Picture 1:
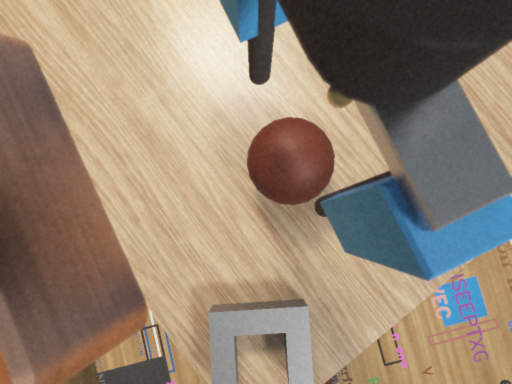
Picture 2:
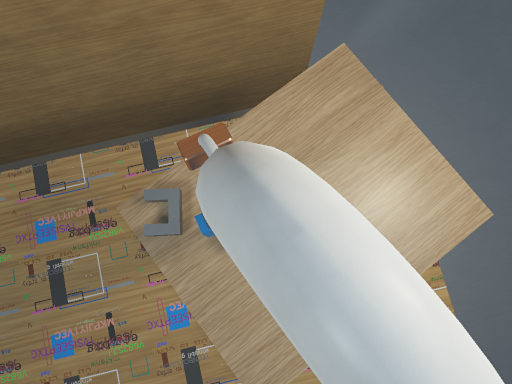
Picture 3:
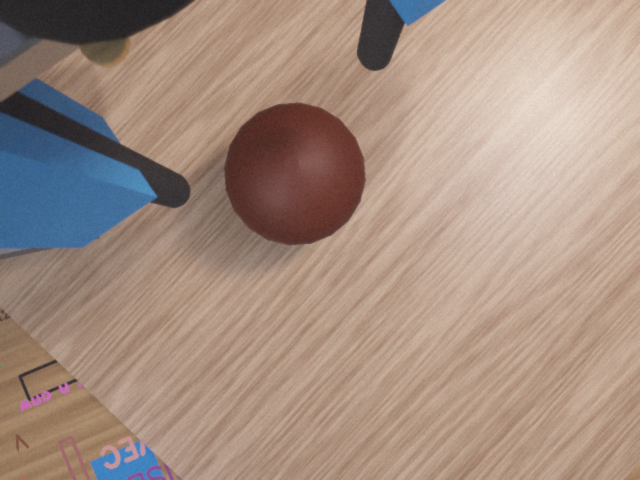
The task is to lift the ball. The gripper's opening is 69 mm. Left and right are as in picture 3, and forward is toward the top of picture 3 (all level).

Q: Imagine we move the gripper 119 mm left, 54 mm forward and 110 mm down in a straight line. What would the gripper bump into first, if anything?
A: The U-shaped steel block
